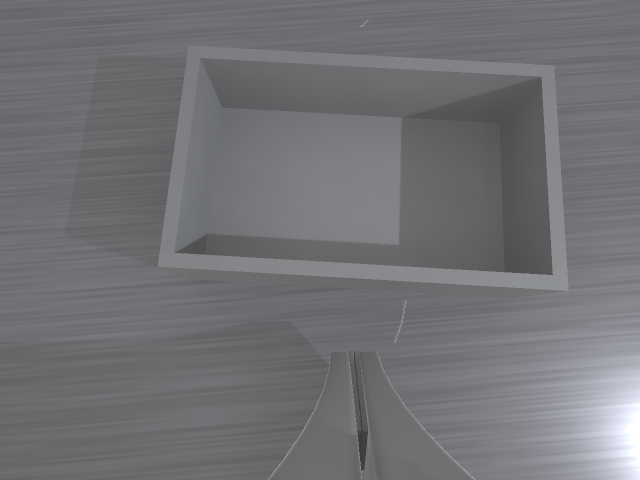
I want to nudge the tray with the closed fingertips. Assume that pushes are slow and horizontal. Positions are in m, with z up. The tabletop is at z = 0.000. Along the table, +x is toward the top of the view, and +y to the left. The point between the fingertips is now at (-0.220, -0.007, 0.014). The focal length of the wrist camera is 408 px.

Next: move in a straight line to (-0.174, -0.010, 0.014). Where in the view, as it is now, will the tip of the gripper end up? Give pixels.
(358, 220)

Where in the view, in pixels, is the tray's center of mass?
(359, 184)

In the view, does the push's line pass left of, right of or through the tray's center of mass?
Through it

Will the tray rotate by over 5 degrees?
No

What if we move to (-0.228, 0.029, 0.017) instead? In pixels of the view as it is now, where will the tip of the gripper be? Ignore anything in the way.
(227, 400)
